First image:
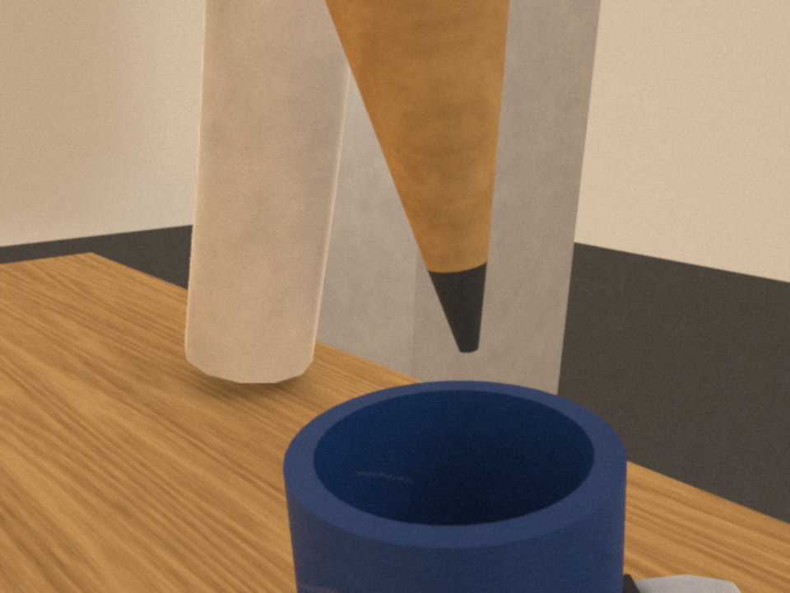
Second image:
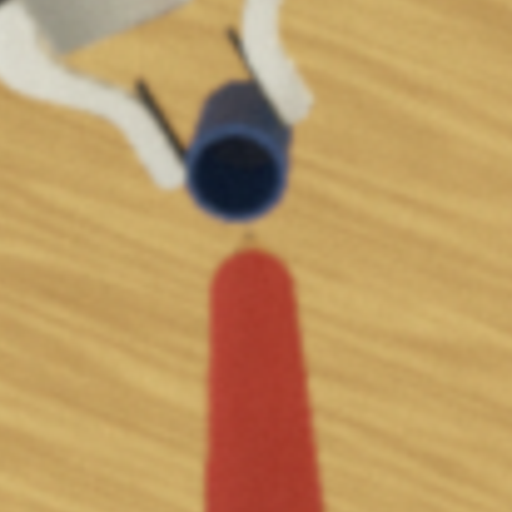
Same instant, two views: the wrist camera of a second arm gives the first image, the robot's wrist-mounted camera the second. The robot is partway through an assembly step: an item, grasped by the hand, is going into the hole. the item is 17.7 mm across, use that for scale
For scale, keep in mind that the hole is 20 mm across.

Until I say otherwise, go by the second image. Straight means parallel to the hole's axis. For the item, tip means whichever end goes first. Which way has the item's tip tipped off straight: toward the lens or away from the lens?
Away from the lens, by 4°.

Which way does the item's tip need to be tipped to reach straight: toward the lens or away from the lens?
Toward the lens, by 4°.

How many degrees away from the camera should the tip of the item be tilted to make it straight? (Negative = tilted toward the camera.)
-4°

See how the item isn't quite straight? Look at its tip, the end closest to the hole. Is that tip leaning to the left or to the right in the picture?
Left

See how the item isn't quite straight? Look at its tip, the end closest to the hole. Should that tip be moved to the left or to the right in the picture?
Right

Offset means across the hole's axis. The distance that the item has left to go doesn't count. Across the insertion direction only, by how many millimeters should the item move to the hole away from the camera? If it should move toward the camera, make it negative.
-12.6 mm

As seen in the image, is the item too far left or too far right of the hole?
Too far right

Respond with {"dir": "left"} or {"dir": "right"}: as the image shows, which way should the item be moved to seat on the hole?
{"dir": "left"}
